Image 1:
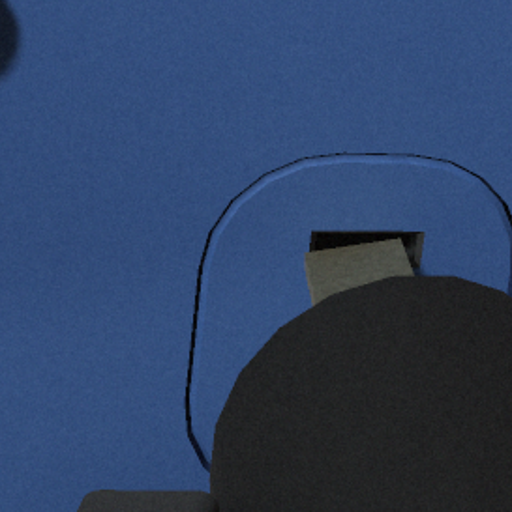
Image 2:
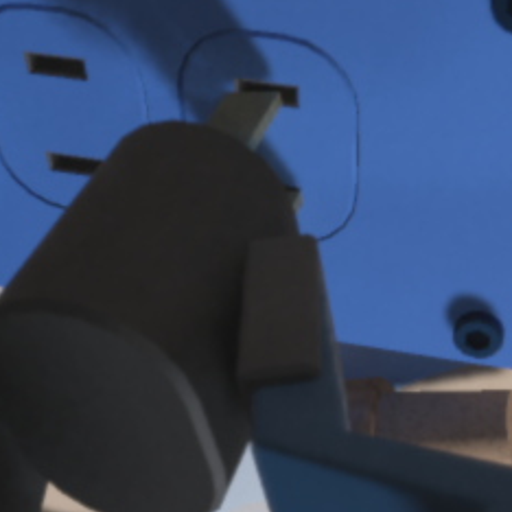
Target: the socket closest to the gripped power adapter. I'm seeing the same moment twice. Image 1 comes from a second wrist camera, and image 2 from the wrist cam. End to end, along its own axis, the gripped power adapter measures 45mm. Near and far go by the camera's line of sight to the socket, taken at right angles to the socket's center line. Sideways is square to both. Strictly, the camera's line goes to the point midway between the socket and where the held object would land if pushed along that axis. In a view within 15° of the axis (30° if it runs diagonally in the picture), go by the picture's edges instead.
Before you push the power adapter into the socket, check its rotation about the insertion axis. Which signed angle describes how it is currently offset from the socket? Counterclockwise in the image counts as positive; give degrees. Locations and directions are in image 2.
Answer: +9°

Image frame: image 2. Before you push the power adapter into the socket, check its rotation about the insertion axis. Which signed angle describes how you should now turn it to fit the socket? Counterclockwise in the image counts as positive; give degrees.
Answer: -9°

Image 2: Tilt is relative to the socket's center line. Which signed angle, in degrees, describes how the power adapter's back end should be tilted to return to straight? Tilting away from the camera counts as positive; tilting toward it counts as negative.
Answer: -4°

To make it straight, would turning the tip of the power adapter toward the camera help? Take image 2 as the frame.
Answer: No

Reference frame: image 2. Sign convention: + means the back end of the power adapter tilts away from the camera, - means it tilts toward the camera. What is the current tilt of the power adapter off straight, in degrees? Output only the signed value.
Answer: +4
